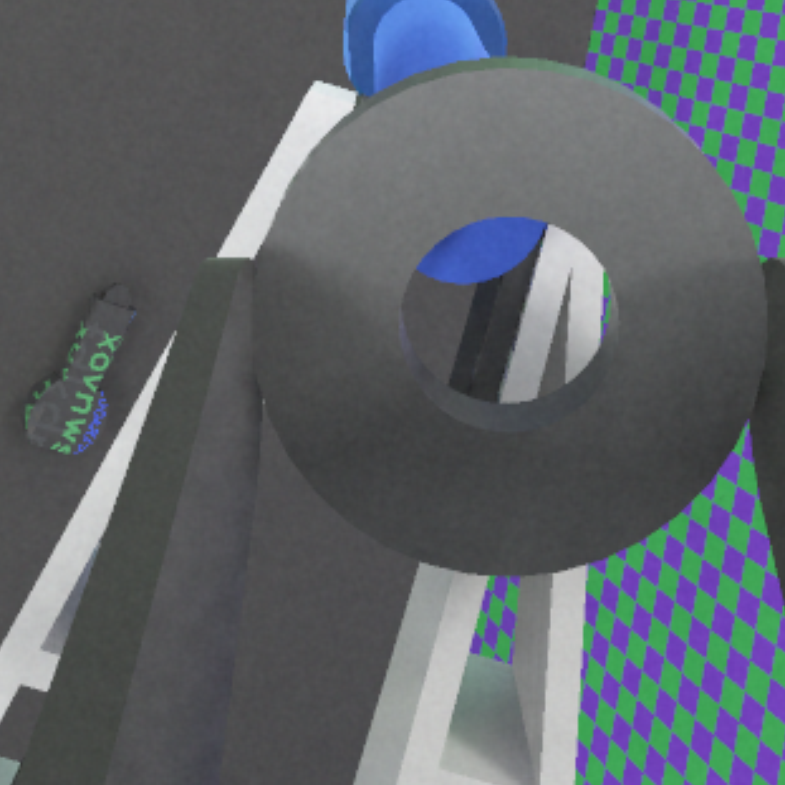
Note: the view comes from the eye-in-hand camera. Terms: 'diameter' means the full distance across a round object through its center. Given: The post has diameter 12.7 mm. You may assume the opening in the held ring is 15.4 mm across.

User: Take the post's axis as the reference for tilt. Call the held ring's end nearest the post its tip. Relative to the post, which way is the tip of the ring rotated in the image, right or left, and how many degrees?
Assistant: Right, 3 degrees
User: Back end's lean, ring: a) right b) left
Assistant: b
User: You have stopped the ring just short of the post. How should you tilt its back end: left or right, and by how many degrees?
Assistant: Right, 3°
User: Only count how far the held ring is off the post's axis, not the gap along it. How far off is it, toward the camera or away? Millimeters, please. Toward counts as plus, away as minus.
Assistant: -7.6 mm
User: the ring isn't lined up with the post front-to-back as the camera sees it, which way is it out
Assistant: back, away from the camera
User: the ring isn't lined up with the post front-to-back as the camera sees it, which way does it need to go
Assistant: forward, toward the camera
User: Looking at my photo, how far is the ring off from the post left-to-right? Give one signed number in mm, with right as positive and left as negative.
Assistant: +0.9 mm
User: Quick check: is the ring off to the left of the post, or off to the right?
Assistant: It's off to the right.
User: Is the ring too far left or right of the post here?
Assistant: right
